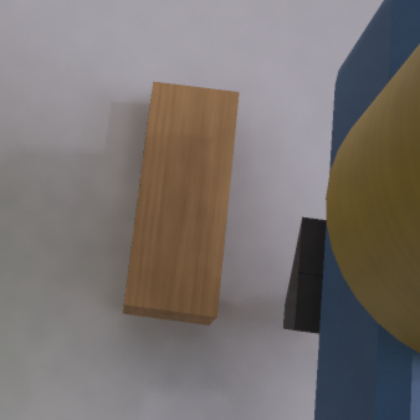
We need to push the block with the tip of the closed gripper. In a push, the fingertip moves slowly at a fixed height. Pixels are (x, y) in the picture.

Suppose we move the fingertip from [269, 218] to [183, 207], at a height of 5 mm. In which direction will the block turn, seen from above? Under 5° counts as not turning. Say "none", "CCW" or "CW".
none
